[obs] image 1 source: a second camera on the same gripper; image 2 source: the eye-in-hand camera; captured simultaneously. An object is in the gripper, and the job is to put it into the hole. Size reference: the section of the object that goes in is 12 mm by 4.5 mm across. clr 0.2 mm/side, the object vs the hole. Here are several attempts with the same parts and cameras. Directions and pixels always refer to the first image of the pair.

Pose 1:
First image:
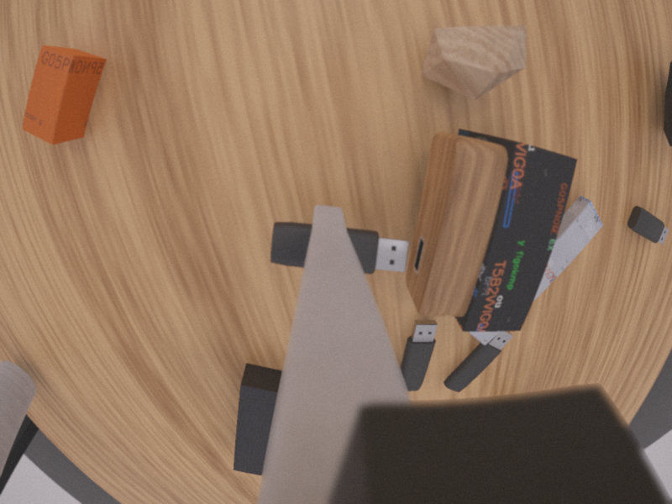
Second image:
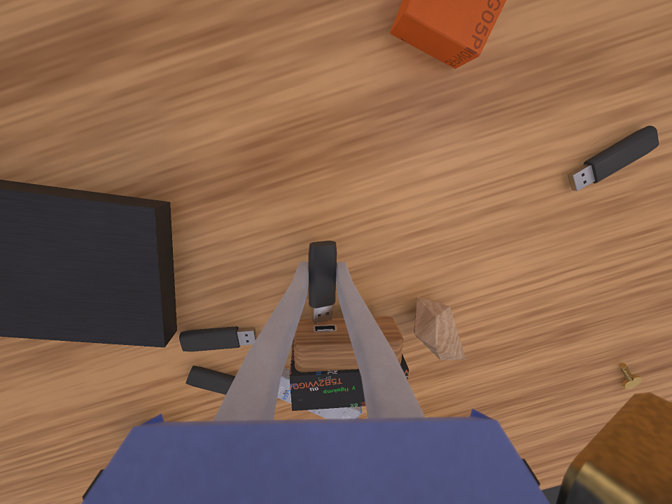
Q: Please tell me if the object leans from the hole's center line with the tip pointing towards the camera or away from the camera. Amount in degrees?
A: 1° away
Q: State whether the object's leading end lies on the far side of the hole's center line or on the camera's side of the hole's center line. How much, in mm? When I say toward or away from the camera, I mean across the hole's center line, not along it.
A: 3 mm to the far side

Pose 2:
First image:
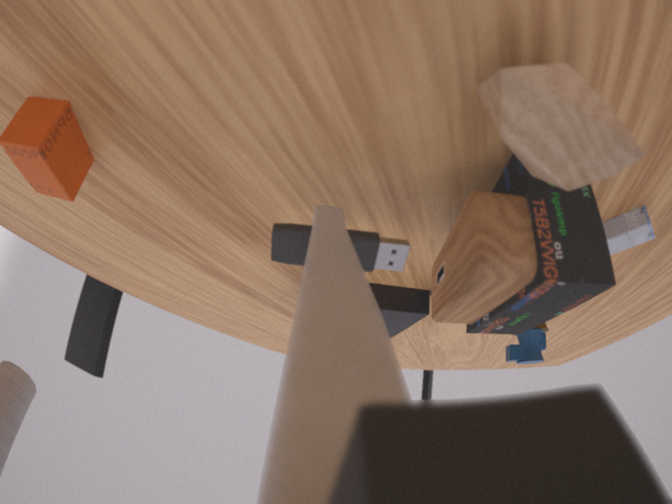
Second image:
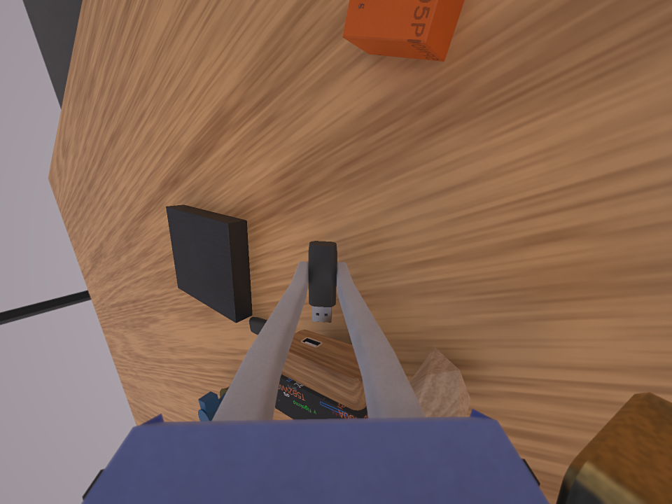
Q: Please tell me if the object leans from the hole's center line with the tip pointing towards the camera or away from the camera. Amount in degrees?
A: 10° away
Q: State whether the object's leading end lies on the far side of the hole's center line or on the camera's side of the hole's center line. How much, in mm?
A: 6 mm to the camera's side

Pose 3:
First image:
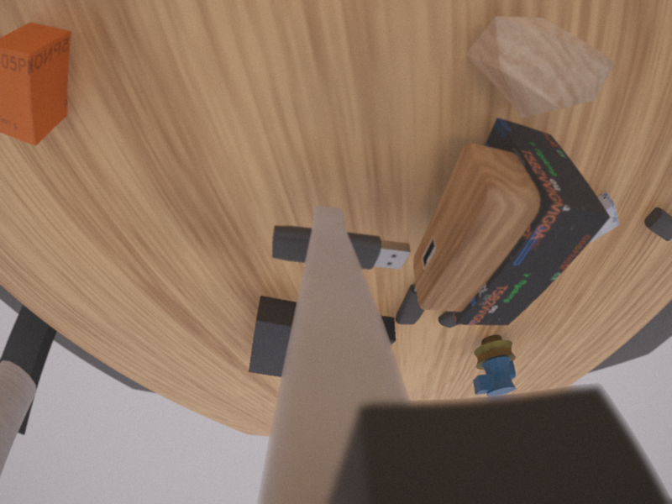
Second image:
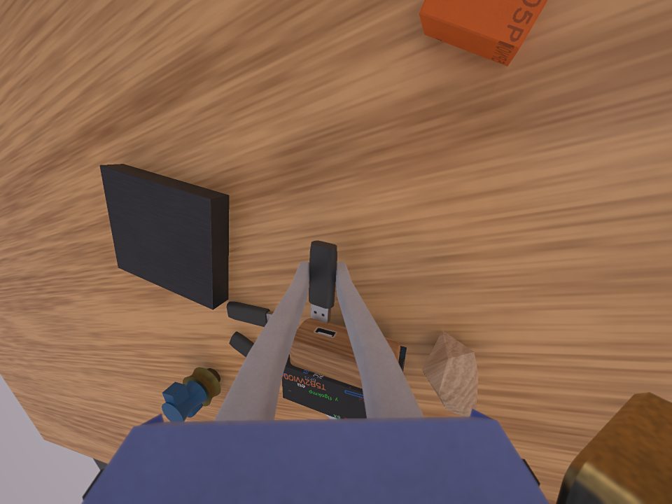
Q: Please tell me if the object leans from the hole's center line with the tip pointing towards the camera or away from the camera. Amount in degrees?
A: 3° away
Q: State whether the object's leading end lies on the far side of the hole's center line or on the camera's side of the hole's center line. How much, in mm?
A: 3 mm to the far side

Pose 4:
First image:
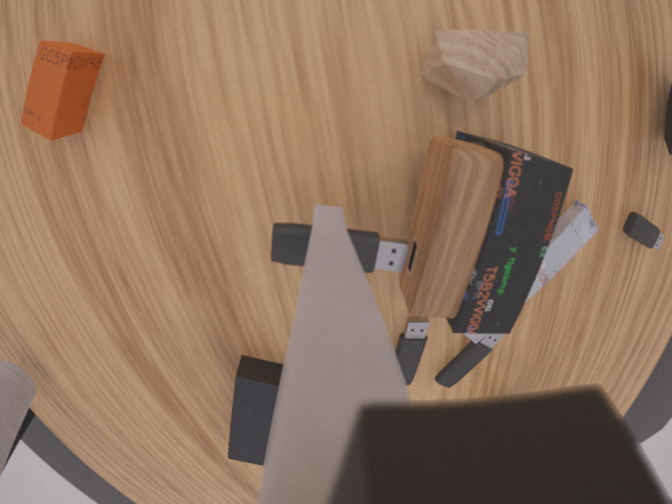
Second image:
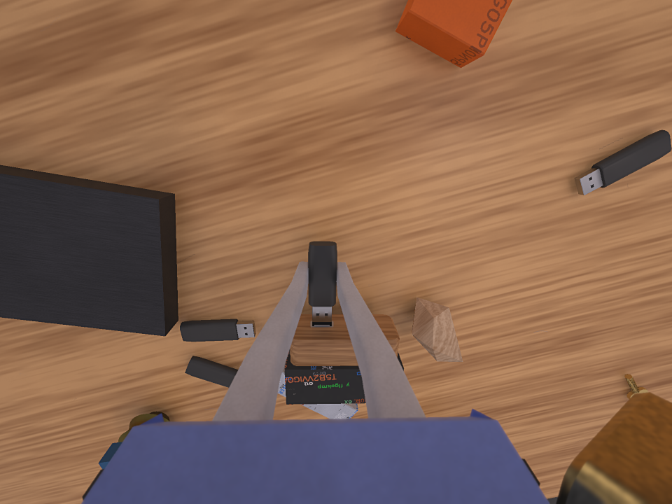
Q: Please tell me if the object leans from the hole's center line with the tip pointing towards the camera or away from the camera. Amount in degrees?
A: 0°
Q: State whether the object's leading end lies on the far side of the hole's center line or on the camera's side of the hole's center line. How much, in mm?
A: 0 mm

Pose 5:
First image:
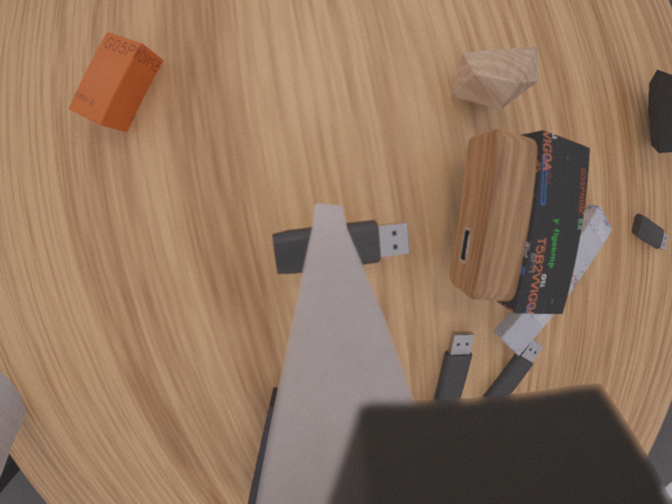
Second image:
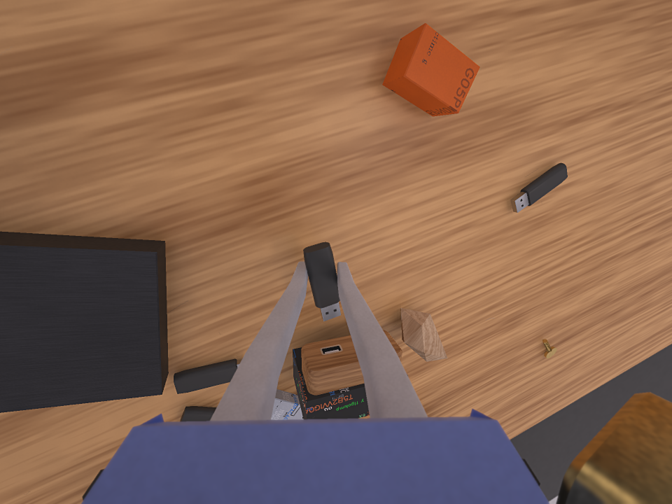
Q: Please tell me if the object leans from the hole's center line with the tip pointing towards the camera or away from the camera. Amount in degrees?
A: 3° away
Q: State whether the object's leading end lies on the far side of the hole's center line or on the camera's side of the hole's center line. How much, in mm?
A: 2 mm to the far side
